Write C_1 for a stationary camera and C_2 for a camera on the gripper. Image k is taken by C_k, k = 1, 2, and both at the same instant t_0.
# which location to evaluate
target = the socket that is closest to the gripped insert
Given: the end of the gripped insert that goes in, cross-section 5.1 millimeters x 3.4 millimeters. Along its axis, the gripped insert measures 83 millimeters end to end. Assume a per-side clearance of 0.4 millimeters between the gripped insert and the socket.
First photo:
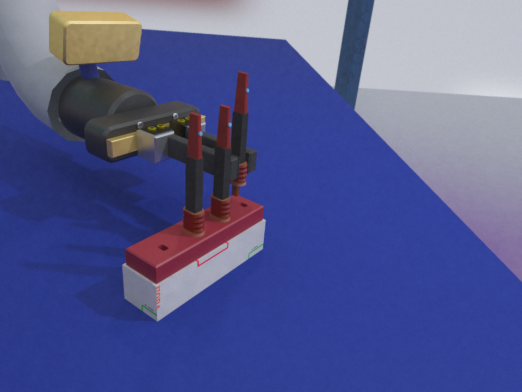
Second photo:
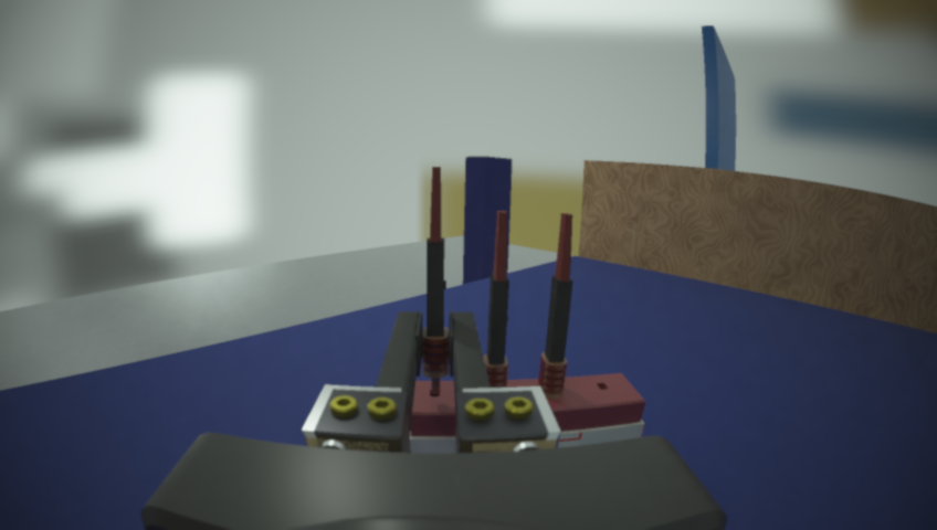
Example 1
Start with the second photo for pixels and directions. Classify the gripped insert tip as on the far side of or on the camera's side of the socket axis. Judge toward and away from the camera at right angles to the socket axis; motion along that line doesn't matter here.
camera's side
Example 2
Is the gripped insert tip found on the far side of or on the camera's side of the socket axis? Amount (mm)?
camera's side, 6.9 mm
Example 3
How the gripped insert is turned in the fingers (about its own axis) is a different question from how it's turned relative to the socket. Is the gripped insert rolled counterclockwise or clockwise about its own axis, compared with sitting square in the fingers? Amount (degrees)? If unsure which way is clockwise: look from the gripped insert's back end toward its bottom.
Unclear from this view: somewhere between 20.0° clockwise and 17.0° counterclockwise. A closer look or another angle would help.
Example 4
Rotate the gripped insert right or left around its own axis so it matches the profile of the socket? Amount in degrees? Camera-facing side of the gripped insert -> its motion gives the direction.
Unclear from this view: probably between 22.0° left and 15.0° right. I'd look again from closer, or from another side.
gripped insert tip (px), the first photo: (235, 194)
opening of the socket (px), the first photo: (243, 204)
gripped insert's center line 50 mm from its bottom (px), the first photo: (239, 125)
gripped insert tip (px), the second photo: (436, 390)
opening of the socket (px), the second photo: (434, 392)
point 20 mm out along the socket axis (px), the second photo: (434, 349)
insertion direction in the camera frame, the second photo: [-0.02, 0.97, 0.22]
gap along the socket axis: 5.3 mm
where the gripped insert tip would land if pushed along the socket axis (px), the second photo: (436, 402)
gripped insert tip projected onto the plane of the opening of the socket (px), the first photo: (234, 201)
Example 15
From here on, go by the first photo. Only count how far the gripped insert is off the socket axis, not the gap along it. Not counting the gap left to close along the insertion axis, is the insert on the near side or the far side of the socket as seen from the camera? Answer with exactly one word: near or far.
far
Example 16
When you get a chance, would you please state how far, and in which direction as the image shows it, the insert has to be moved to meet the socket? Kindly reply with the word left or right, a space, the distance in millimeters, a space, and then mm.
right 5.9 mm
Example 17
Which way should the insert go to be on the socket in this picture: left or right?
right
